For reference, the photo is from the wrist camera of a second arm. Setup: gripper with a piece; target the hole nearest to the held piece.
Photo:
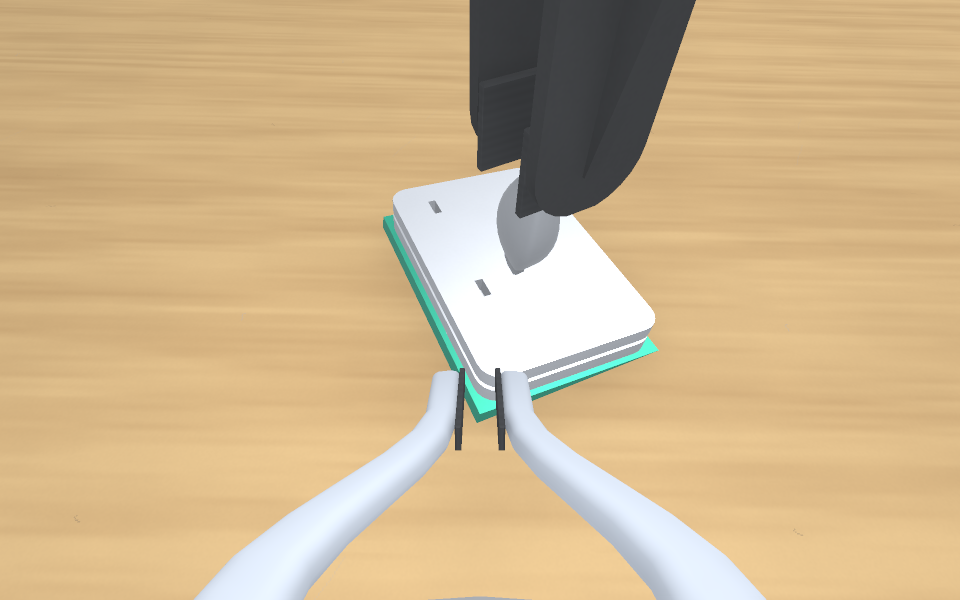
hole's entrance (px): [482, 287]
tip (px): [512, 268]
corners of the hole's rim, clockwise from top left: [474, 280], [482, 278], [491, 294], [483, 296]
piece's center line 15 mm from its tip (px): [520, 242]
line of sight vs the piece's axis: 27.0°
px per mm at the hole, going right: 3.4
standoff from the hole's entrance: 13 mm
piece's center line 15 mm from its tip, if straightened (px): [519, 225]
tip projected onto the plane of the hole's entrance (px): [506, 301]
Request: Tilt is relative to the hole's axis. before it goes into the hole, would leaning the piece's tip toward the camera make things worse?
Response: no
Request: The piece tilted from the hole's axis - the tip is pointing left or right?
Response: left
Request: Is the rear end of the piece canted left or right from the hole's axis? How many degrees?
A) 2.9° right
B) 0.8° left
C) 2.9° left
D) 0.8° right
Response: A
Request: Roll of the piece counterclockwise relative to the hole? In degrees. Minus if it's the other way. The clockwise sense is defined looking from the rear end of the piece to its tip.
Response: 5.2
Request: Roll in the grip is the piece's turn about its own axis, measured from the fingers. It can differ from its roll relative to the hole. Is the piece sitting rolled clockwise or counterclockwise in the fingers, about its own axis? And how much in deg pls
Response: 0.6° clockwise
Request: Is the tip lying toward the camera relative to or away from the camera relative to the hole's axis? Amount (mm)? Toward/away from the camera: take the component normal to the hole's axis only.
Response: 4 mm toward
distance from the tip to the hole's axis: 8 mm
